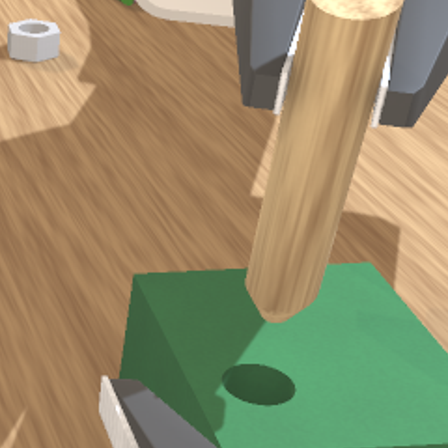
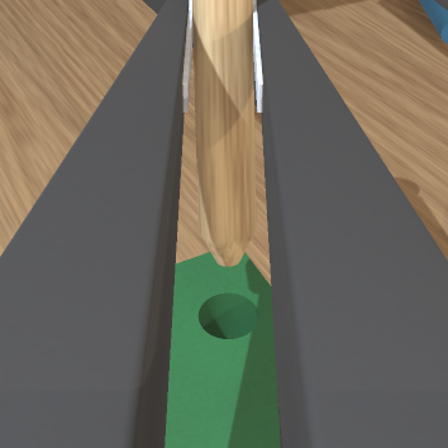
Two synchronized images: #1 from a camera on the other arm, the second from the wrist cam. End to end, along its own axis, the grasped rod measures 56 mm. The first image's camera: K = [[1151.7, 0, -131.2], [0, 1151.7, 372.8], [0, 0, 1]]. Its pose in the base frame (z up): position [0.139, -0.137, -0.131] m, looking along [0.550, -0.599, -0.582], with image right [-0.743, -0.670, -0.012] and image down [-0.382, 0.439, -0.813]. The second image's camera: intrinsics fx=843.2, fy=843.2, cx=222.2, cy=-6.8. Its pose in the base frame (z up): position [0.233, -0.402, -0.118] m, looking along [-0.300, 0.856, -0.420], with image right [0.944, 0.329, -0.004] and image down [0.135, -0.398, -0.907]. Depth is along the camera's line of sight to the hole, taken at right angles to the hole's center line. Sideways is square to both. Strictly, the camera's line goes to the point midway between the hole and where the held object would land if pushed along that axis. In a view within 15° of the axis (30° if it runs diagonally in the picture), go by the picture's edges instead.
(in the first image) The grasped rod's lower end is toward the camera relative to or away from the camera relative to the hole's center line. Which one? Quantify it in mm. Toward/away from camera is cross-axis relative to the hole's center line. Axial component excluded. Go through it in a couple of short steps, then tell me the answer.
The first image: bottom at [274, 312], hole at [258, 384]
The second image: bottom at [228, 261], hole at [228, 315]
Let g be the gap along the axis, d the offset away from the first image's camera, and s the offset to the right in the first image
s ≈ 0.0 mm
In the first image it looks 11.2 mm out along the axis: 0.83 g + 0.56 d = 11.2
In the second image it looks 9.3 mm out along the axis: 0.7 g - 0.72 d - 0.01 s = 9.3
Solving: g = 13.4 mm, d = 0.1 mm
Answer: Away, 0.1 mm

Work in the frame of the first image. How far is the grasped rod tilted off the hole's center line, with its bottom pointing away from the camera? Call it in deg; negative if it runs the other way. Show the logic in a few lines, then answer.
If it were straight, the grasped rod would be seen about 59° from end-on
It's seen about 43° from end-on
Its rear end leans 59 - 43 = 16° toward the camera, so its bottom points away from the camera
Answer: 16
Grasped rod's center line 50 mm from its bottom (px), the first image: [344, 36]
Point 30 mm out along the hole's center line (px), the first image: [296, 217]
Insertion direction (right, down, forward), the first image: [0.01, 0.81, 0.58]
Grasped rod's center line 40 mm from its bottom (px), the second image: [223, 46]
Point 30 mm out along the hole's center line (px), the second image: [228, 186]
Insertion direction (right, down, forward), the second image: [0.00, 0.91, 0.42]
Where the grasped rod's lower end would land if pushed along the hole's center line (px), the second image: [228, 316]
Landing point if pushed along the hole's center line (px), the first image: [258, 383]
